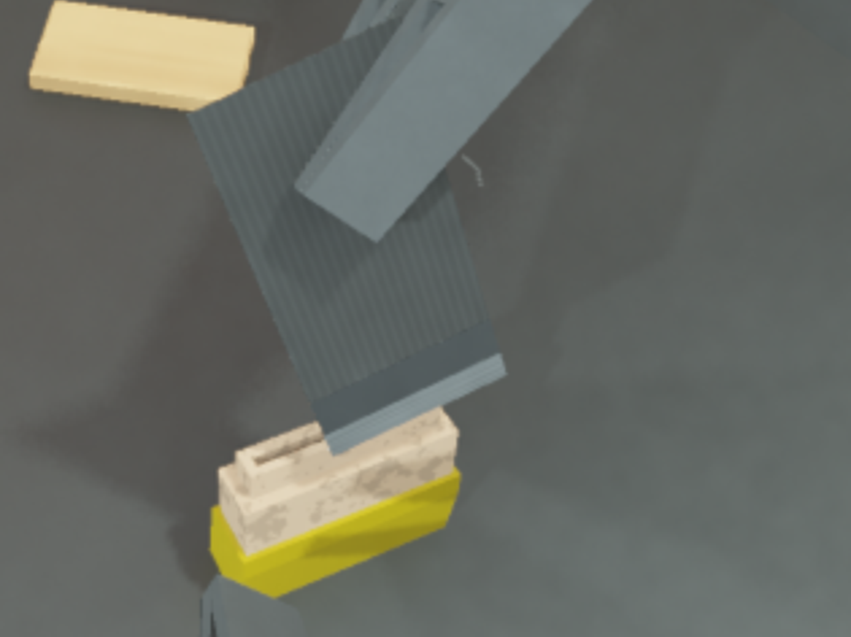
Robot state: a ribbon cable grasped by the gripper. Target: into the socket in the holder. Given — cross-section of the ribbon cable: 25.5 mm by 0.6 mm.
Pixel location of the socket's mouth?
(340, 427)

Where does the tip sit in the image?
(418, 414)

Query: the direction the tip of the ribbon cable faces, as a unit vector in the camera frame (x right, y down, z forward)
[0.34, 0.73, 0.59]

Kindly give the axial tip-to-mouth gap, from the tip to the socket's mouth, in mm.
7.9 mm

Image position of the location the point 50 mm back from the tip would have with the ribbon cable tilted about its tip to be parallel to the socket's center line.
(453, 108)

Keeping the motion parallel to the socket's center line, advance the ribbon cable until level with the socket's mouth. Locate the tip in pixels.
(414, 451)

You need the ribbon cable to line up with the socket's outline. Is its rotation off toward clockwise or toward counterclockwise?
It's off toward clockwise.

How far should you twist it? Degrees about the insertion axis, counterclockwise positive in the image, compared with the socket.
+7

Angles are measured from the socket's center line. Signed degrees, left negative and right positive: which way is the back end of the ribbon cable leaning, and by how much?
-19°

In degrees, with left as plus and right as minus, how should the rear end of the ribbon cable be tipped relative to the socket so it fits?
-19°

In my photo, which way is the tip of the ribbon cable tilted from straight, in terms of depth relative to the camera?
Toward the camera

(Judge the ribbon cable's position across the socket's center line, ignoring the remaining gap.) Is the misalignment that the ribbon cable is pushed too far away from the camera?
No

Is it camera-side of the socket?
Yes.

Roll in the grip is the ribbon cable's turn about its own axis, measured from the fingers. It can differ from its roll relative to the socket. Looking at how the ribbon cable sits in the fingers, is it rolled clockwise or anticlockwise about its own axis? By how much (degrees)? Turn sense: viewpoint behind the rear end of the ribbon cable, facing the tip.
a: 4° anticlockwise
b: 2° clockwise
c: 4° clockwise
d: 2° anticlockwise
c
